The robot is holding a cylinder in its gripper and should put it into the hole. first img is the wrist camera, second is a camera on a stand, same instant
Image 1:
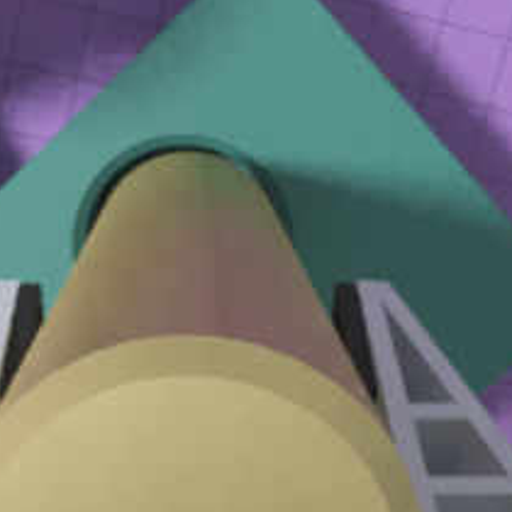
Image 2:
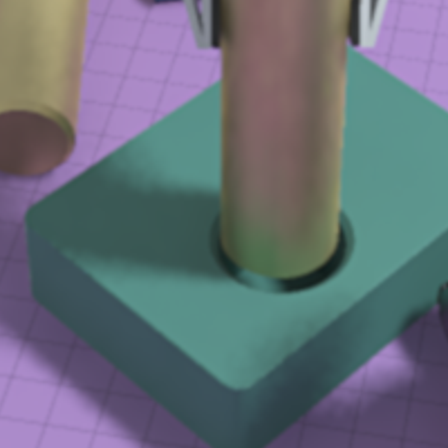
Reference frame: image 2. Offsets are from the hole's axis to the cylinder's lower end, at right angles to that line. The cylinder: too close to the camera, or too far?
Too close

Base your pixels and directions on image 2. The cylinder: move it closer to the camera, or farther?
Farther

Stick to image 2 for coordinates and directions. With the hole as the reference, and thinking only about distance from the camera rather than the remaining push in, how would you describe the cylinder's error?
Closer to the camera than the target

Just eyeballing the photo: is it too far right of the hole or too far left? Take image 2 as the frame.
It's too far left.

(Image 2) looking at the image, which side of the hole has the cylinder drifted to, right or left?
left
